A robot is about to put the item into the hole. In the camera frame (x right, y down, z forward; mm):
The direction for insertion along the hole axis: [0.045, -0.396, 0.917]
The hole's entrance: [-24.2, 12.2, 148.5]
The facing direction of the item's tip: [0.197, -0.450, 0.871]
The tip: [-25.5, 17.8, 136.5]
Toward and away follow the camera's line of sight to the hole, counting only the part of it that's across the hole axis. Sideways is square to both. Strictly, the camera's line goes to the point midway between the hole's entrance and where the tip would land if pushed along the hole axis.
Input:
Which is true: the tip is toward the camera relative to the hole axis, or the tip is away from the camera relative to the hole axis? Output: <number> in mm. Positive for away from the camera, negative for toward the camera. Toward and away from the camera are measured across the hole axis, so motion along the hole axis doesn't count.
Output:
0.7
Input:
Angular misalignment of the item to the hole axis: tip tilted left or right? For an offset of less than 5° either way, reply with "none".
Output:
right
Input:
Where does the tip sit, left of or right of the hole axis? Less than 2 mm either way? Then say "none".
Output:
none
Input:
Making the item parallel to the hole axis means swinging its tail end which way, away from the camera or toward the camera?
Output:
toward
